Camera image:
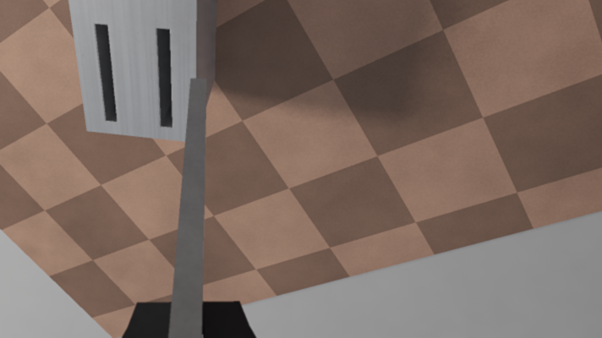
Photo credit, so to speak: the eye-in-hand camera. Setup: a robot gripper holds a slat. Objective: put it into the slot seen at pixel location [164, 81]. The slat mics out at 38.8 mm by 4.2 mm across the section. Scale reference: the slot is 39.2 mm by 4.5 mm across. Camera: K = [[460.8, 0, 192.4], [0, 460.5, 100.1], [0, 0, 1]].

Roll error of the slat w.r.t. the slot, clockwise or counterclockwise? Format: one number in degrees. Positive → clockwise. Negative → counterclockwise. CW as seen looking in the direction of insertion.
0

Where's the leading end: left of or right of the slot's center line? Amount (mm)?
right, 16.3 mm

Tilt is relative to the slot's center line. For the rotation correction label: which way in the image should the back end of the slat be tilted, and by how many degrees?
Left, 8°

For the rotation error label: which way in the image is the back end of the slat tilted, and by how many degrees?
Right, 8°

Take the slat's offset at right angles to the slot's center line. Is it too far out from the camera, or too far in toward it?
Too far in toward the camera, 8.2 mm.

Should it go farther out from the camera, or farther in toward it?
Farther out from the camera, 8.2 mm.
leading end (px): (198, 139)
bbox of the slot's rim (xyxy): [156, 28, 172, 128]
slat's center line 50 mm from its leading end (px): (191, 298)
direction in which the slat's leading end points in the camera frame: [0.04, -0.51, 0.86]
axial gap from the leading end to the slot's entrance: 36.2 mm
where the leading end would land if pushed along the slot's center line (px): (215, 79)
